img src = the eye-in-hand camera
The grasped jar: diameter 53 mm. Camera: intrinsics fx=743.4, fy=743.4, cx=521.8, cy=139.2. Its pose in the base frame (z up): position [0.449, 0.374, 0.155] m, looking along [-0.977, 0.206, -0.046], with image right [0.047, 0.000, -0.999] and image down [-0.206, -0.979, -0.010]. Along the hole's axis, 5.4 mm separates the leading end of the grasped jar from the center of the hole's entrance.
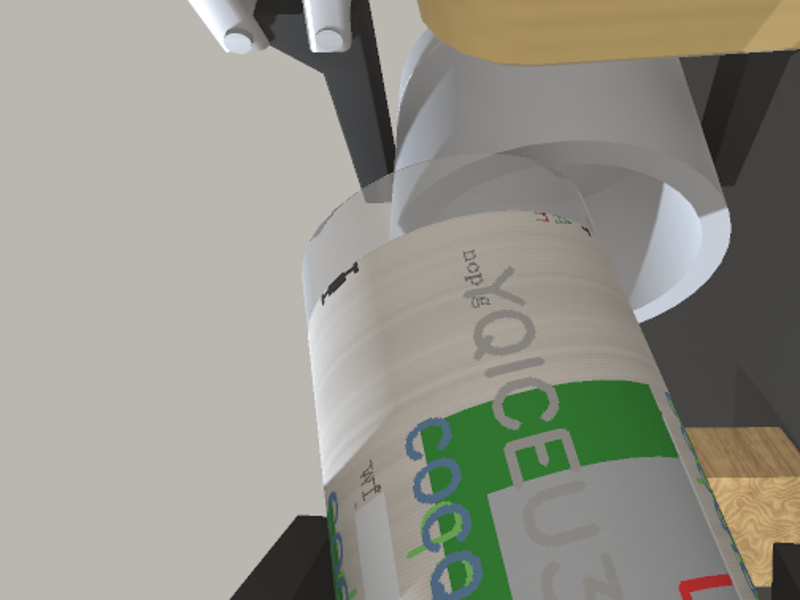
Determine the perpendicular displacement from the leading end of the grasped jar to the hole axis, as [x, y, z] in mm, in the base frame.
[-11.7, -6.1, -22.7]
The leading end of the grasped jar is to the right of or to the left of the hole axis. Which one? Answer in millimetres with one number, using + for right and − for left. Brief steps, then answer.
Leading end at (448, 244), hole at (560, 257)
Gap along the axis ≈ 5.4 mm
Pushed straight in, it lands at (448, 221)
Its miss has a component of 109.6 px left
Scale that way ≈ 5.02 px/mm
Offset = 109.6 / 5.02 = 21.8 mm
Final answer: -21.8
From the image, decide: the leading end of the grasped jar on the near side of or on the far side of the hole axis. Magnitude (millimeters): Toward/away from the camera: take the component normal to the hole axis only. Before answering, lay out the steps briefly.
Leading end at (448, 244), hole at (560, 257)
Gap along the axis ≈ 5.4 mm
Pushed straight in, it lands at (448, 221)
Its miss has a component of 43.4 px to the near side
Scale that way ≈ 2.97 px/mm
Offset = 43.4 / 2.97 = 14.6 mm
Final answer: Near side, 14.6 mm
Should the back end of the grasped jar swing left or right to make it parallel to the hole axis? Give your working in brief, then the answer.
Leading end at (448, 244)
50 mm back along its center line: (523, 523)
If it were straight, that would be at (448, 536)
The difference has a component of 75.8 px right
At about 7.08 px/mm, that's 75.8 / 7.08 = 10.7 mm
Its back end leans asin(10.7 / 50) = 12° that way, so its leading end points left
Final answer: Left
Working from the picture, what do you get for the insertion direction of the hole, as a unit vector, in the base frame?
[-0.53, 0.85, 0.04]
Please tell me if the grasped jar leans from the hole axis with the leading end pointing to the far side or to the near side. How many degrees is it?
Near side, 1°
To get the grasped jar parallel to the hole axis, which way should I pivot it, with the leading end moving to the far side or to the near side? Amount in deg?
Far side, 1°
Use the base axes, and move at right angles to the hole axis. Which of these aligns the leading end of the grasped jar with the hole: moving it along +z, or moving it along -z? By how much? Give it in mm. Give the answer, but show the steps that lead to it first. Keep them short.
Move right ≈ 21.8 mm, along [0.03, 0.07, -1.00]
Move to the far side ≈ 14.6 mm, along [-0.85, -0.52, -0.06]
z: 21.8 × -1.0 + 14.6 × -0.06 = -22.7 mm
Final answer: -z, 22.7 mm
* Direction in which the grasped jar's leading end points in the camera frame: [-0.28, -0.70, 0.65]
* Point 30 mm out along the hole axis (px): (577, 396)
